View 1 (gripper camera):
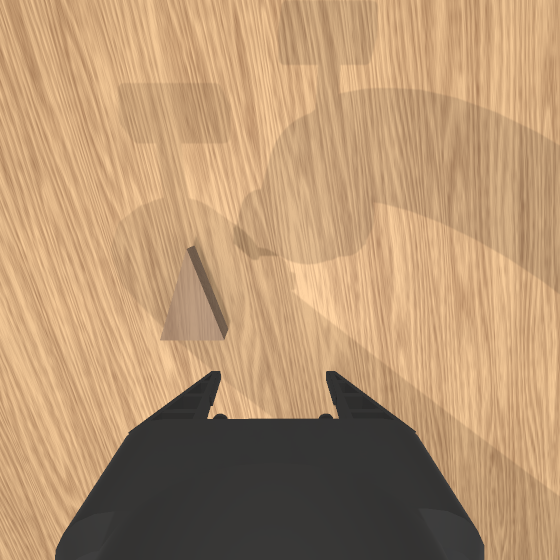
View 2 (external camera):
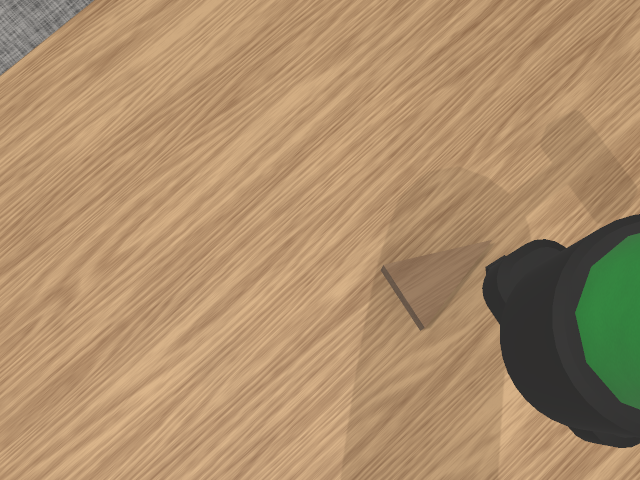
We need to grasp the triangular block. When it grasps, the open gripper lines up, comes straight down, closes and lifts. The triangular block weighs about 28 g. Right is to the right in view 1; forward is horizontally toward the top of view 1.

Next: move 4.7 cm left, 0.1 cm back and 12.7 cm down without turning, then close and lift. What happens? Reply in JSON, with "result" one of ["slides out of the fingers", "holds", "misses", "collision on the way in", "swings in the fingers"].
{"result": "collision on the way in"}

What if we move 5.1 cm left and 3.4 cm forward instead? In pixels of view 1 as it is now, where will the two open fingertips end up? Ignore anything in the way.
(107, 310) and (219, 310)

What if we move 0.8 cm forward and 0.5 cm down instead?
(221, 355) and (324, 355)

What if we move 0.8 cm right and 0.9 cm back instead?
(237, 392) and (340, 392)

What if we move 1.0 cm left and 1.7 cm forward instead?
(198, 342) and (306, 343)
